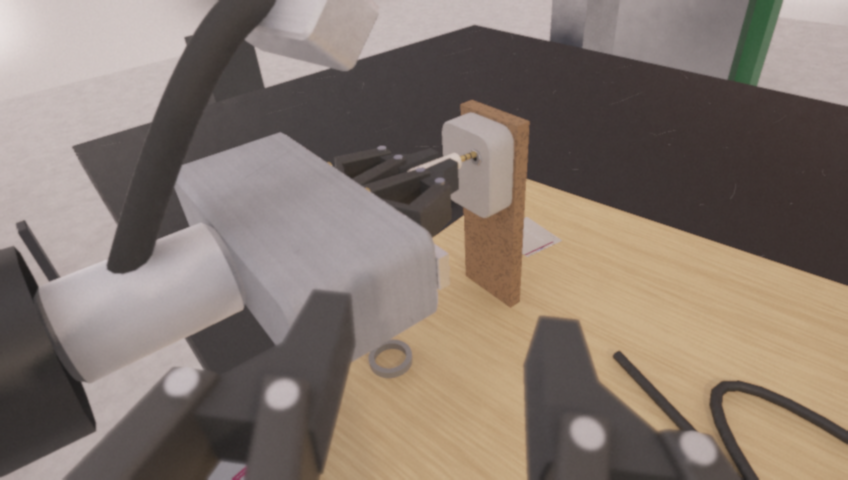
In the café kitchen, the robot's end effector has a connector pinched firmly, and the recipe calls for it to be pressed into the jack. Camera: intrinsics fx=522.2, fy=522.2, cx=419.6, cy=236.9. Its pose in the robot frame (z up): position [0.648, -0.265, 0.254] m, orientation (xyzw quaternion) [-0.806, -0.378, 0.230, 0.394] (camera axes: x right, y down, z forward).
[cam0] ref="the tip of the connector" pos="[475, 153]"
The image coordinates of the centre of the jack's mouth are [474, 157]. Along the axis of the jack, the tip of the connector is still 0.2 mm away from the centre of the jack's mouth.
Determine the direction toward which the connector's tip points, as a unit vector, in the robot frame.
[0.00, 1.00, -0.05]
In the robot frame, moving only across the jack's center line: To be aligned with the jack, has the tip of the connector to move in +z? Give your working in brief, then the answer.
Move down in the image ≈ 1.9 mm, along [0.57, 0.00, -0.82]
Move away from the camera ≈ 2.5 mm, along [-0.82, 0.00, -0.57]
z: 1.9 × -0.82 + 2.5 × -0.57 = -3.0 mm
Answer: no
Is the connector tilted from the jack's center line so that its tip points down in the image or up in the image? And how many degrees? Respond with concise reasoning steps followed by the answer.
Tip at [475, 153]
10 mm back along its center line: [461, 158]
If it were straight, that would be at [461, 159]
The difference has a component of 0.8 px up in the image
At about 1.85 px/mm, that's 0.8 / 1.85 = 0.4 mm
Its back end leans asin(0.4 / 10) = 2° that way, so its tip points down in the image
Answer: 2 degrees down
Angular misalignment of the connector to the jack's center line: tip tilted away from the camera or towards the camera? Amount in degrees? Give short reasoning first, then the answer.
Tip at [475, 153]
10 mm back along its center line: [461, 158]
If it were straight, that would be at [461, 159]
The difference has a component of 0.3 px towards the camera
At about 1.07 px/mm, that's 0.3 / 1.07 = 0.3 mm
Its back end leans asin(0.3 / 10) = 2° that way, so its tip points away from the camera
Answer: 2 degrees away
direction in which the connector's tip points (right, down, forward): [0.79, -0.36, 0.49]
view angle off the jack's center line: 53 degrees
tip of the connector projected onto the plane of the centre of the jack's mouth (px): [475, 153]
